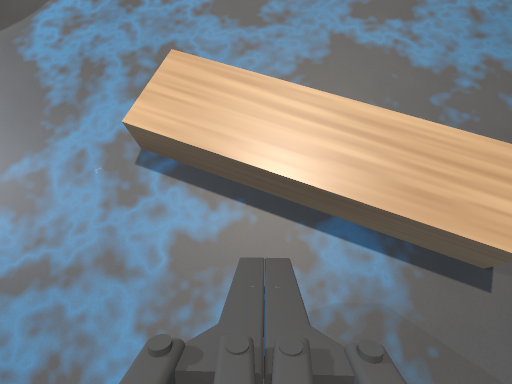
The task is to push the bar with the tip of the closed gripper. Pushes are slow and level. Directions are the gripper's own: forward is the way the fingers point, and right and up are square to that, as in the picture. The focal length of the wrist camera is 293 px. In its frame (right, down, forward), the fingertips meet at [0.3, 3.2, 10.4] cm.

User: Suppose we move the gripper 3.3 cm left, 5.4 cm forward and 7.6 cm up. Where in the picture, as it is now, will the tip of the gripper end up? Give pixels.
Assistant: [198, 79]

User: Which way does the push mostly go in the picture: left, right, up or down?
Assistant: up

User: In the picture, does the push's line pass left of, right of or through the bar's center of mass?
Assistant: Left of it

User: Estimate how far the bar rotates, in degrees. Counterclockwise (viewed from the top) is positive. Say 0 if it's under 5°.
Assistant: -26
